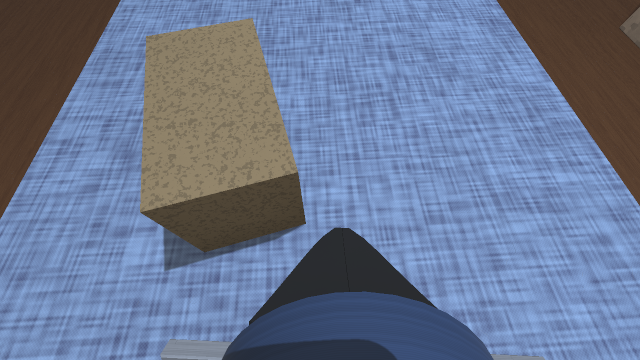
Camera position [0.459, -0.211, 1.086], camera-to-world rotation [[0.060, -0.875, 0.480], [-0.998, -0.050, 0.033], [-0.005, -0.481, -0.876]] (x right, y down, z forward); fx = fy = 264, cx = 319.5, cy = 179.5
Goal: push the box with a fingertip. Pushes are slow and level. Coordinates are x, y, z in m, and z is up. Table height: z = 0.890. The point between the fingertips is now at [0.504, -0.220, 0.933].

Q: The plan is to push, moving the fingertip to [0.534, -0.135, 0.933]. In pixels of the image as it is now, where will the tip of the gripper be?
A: [212, 186]

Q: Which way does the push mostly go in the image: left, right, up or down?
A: left

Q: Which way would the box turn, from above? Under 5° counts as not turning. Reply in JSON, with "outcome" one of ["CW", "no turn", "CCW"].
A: {"outcome": "CW"}

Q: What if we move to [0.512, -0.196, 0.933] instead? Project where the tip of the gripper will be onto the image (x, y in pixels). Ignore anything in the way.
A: [301, 222]

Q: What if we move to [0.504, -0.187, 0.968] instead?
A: [276, 213]

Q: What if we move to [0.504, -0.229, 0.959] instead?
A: [363, 224]

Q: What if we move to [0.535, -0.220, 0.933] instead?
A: [342, 191]

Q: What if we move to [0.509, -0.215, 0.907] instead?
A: [331, 242]

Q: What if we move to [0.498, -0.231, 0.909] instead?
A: [354, 259]

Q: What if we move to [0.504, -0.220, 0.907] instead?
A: [338, 249]
